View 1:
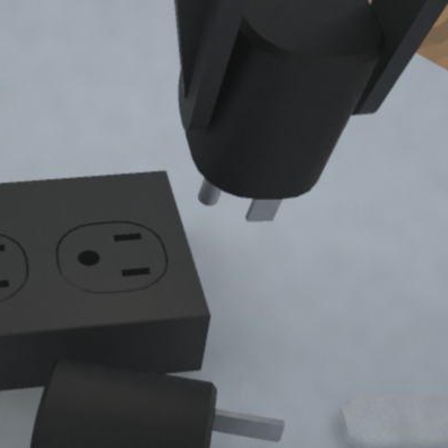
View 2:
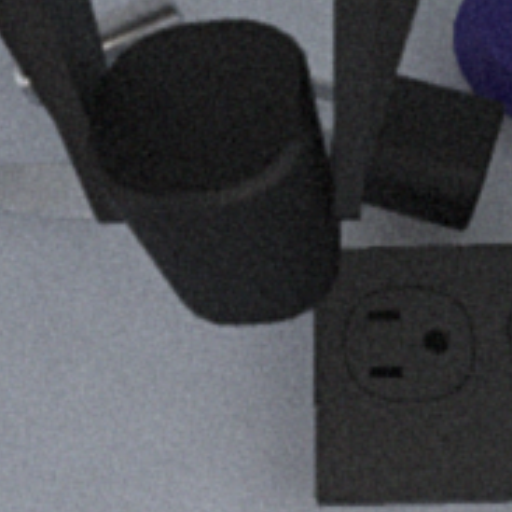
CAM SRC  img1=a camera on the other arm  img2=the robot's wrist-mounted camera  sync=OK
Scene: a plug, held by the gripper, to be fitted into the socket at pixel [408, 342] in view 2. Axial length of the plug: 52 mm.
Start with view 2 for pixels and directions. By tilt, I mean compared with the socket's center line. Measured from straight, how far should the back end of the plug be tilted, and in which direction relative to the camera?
7°, toward the camera
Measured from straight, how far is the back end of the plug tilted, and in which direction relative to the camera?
7°, away from the camera
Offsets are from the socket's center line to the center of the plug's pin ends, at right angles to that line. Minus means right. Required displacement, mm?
-27.0 mm
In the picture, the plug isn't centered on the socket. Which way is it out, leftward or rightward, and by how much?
Leftward, 27.0 mm
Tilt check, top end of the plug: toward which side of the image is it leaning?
Left
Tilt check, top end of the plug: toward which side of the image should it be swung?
Right
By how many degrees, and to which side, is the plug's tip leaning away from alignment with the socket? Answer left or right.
7 degrees, right
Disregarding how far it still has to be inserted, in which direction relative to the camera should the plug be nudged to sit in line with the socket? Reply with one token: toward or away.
toward
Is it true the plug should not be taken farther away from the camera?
Yes
